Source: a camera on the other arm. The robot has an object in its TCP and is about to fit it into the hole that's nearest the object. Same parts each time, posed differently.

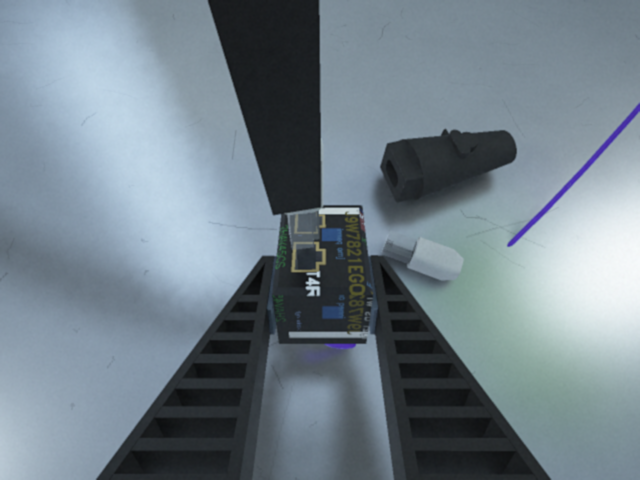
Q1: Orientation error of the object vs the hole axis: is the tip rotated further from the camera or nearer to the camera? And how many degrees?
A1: 0 degrees
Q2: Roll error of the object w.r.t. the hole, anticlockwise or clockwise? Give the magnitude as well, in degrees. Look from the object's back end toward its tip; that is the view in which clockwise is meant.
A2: 9 degrees anticlockwise
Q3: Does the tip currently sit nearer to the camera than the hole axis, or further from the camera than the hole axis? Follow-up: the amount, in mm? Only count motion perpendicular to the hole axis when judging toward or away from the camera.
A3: 1.0 mm nearer

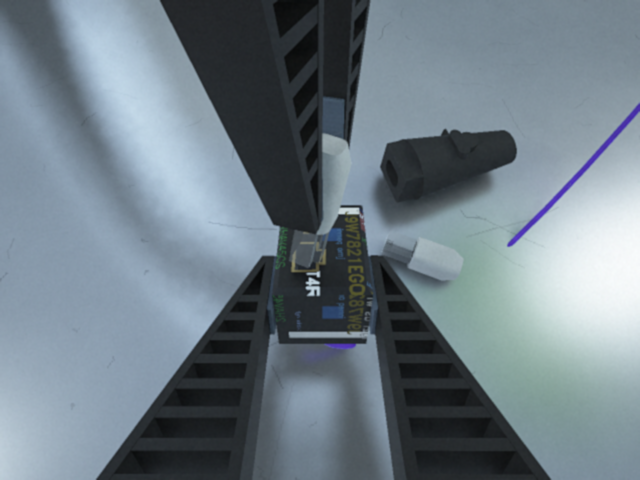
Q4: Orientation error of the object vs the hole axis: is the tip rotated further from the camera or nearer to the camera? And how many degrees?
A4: 3 degrees nearer
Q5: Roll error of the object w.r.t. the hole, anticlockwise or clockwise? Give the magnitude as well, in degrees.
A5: 19 degrees clockwise
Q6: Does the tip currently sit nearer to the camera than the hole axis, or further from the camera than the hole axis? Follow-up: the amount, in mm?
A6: 1.5 mm nearer
